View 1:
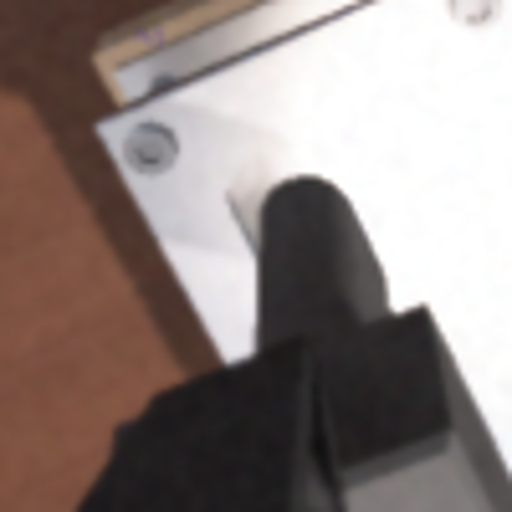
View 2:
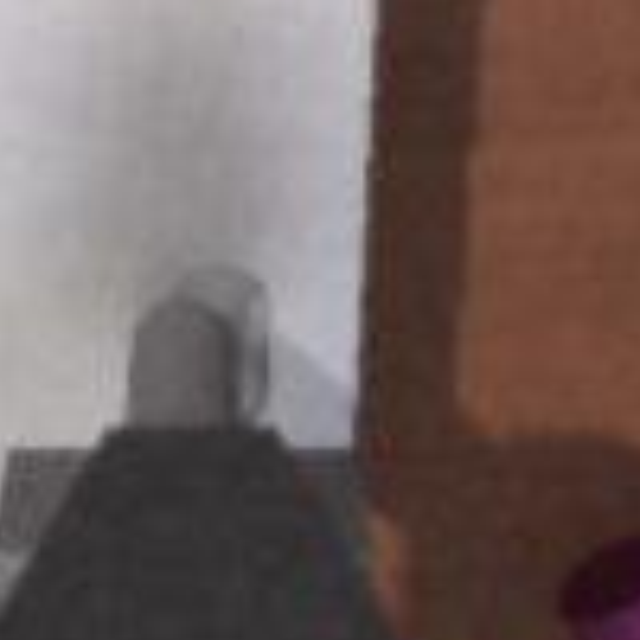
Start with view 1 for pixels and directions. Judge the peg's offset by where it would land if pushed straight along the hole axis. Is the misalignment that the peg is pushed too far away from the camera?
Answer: No

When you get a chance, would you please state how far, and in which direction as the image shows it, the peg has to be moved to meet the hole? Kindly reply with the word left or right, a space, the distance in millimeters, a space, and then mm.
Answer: left 3.9 mm
